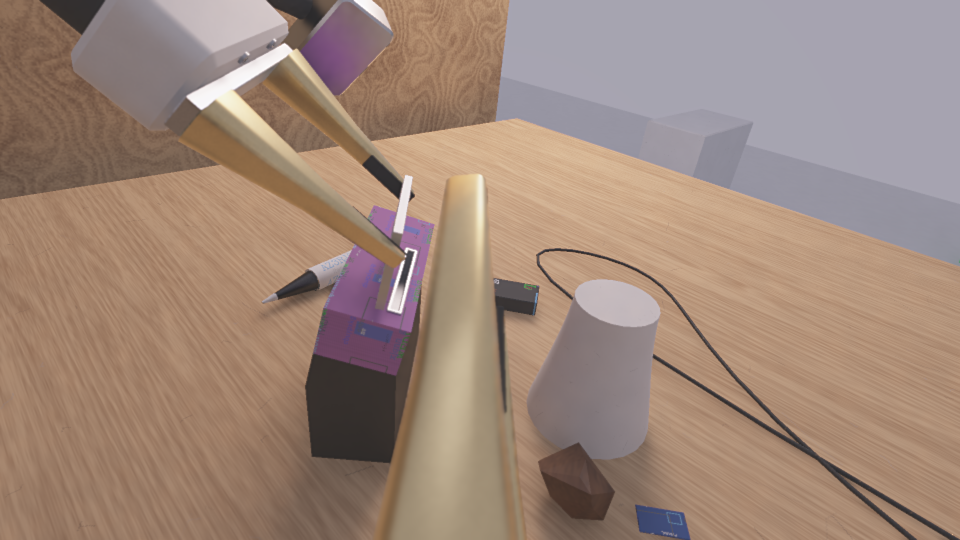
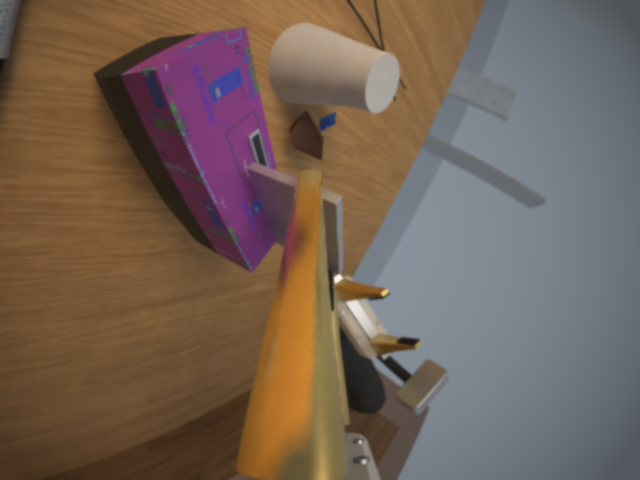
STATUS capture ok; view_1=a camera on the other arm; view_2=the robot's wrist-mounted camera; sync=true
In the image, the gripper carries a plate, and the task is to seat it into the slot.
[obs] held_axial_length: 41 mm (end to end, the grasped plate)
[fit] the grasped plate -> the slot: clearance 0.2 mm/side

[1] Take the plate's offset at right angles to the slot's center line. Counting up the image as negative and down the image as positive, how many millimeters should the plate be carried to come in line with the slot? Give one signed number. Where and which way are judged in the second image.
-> -11 mm
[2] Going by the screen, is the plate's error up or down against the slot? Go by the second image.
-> The error is down on the screen.
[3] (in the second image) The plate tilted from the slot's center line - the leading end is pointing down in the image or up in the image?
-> Up
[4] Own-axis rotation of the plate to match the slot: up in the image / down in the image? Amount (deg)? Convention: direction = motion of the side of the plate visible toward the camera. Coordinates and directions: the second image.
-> Up, 3.9°
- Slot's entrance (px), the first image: (403,277)
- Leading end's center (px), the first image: (386,273)
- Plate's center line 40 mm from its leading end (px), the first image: (403,203)
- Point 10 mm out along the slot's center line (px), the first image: (409,261)
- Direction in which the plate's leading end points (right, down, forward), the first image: [-0.29, 0.80, 0.52]
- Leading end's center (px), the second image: (266,208)
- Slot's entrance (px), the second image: (269,186)
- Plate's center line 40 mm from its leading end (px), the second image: (338,243)
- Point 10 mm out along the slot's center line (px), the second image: (285,191)
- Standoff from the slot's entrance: 3 mm
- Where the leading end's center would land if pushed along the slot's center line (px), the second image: (261,206)
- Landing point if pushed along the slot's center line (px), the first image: (385,278)
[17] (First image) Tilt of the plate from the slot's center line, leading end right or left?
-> Right
